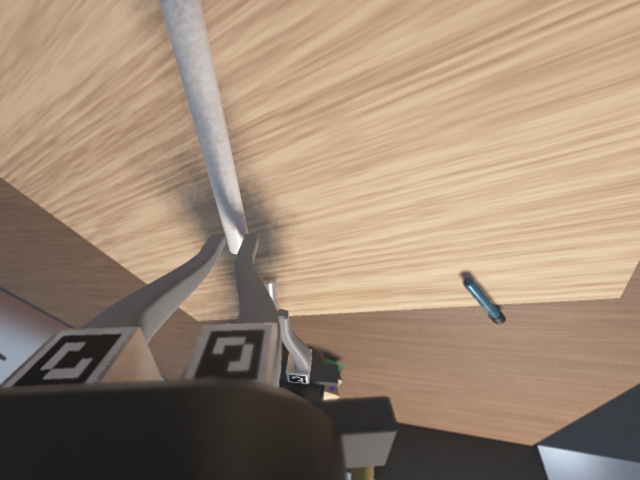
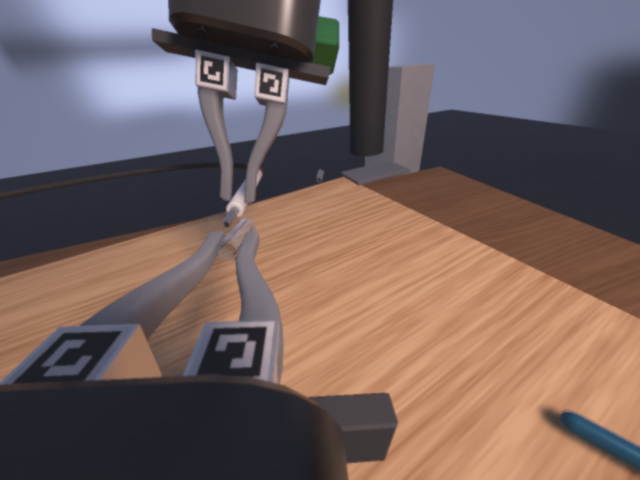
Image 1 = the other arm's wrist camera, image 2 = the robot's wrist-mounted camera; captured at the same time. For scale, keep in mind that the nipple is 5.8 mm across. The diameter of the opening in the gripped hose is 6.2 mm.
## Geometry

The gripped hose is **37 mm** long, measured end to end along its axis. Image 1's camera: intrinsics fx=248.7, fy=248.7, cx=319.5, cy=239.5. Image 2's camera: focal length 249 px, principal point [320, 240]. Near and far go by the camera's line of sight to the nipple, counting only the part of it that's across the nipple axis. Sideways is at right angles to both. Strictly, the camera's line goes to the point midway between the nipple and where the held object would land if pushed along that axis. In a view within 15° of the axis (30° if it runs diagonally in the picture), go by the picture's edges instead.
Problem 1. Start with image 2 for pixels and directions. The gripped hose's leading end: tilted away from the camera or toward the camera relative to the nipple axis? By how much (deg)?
Away, 8°

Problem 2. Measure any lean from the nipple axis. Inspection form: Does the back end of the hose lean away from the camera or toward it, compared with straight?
The back end leans 8° toward the camera.

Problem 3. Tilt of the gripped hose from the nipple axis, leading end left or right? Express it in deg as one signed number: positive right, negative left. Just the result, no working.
6

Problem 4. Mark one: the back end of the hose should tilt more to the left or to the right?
right
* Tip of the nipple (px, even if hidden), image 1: [247, 276]
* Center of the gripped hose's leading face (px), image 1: [268, 277]
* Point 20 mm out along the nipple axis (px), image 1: [252, 298]
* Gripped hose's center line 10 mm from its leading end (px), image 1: [269, 291]
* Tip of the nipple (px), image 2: [226, 224]
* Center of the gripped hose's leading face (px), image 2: [247, 226]
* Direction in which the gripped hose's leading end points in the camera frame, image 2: [-0.06, -0.32, 0.94]
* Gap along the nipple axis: 0.9 mm
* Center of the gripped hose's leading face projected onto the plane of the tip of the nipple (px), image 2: [247, 225]
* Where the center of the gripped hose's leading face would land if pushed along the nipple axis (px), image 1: [268, 276]

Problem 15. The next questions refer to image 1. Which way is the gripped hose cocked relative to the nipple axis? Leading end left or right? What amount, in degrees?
Right, 5°

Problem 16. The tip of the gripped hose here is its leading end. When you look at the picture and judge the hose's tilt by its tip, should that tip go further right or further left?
The tip should go further left.
